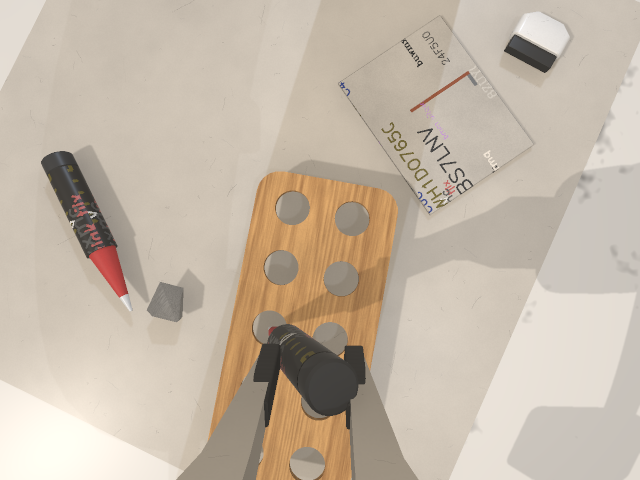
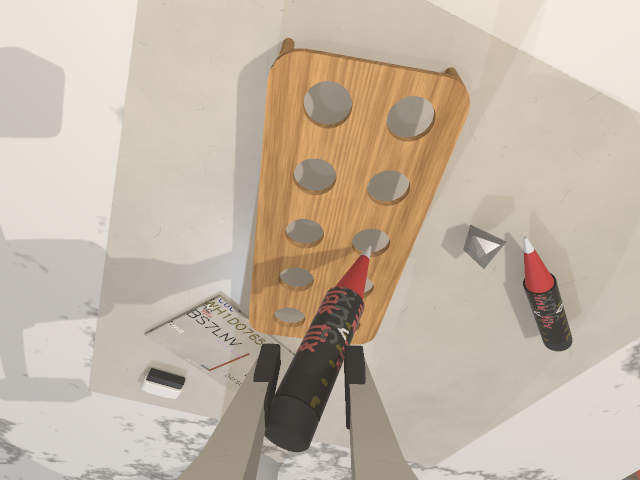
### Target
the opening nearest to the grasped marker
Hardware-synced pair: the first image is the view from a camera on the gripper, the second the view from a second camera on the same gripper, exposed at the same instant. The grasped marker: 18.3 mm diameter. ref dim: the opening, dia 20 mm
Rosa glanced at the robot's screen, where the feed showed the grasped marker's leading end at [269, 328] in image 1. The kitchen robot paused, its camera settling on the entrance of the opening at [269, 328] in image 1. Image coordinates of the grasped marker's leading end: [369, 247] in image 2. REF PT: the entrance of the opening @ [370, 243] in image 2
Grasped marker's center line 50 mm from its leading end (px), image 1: [291, 348]
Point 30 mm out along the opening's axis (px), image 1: [260, 337]
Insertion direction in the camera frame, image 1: [0.03, 0.06, 1.00]
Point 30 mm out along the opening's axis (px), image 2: [374, 286]
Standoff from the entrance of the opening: 2.3 mm
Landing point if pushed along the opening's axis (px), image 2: [369, 244]
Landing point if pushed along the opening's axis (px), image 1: [270, 327]
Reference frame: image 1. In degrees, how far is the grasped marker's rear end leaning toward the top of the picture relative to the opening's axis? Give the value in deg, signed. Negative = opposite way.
-2
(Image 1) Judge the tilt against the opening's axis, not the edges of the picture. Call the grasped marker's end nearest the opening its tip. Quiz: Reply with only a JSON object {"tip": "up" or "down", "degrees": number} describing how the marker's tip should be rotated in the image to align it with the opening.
{"tip": "down", "degrees": 2}
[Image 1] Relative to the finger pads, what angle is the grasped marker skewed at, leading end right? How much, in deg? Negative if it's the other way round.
-19
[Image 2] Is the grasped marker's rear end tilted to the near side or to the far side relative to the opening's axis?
Near side
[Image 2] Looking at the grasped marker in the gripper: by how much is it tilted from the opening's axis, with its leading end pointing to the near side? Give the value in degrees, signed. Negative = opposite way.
-5
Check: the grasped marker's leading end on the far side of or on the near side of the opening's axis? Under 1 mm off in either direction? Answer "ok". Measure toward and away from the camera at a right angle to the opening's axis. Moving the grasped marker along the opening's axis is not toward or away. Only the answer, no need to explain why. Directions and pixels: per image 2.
ok
